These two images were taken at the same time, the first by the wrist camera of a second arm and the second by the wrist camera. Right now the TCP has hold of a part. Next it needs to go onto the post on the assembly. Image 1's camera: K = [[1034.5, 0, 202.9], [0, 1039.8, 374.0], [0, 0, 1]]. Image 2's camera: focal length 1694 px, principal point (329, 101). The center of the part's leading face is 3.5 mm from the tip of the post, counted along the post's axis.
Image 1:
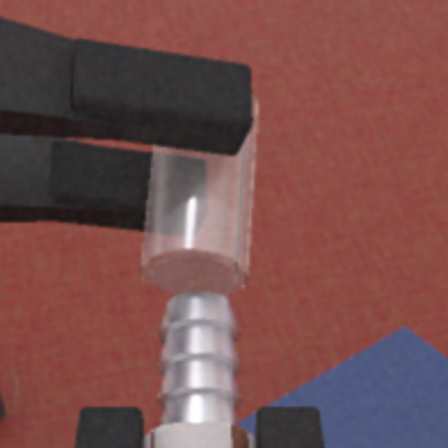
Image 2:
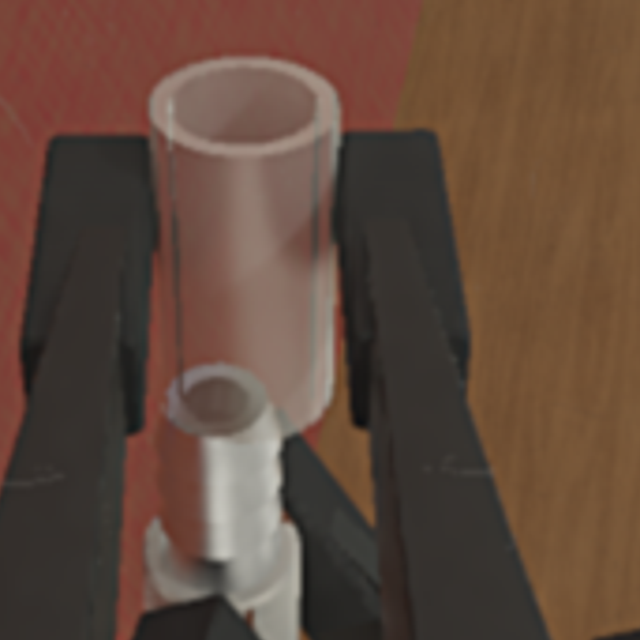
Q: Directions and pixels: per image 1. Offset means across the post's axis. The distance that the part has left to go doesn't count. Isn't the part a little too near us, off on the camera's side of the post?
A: Yes

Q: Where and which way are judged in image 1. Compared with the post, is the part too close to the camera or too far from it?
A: Too close

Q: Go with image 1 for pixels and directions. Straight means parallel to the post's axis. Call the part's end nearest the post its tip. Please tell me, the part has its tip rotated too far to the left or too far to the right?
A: Too far to the left.

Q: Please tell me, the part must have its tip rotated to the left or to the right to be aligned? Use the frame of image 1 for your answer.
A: To the right.

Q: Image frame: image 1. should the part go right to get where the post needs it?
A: yes

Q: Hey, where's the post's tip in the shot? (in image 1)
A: (199, 305)

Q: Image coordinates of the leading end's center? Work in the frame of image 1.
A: (193, 276)

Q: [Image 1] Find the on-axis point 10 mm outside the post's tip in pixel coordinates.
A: (199, 251)

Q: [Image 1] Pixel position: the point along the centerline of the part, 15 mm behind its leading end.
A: (200, 197)

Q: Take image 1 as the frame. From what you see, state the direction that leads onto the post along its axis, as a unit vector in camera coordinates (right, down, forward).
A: [0.00, 0.93, -0.37]

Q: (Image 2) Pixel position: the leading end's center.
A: (246, 386)

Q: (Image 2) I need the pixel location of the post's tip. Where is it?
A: (216, 400)

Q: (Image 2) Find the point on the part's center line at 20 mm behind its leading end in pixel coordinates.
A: (245, 226)

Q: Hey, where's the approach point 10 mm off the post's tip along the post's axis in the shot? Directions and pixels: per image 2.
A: (214, 329)

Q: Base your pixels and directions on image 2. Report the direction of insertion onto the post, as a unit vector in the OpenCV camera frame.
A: [-0.02, 0.82, 0.58]

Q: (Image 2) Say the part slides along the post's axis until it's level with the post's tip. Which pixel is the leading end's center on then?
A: (247, 411)

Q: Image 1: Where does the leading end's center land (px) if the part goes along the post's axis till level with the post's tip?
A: (193, 296)

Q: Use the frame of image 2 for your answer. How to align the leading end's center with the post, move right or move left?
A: Left
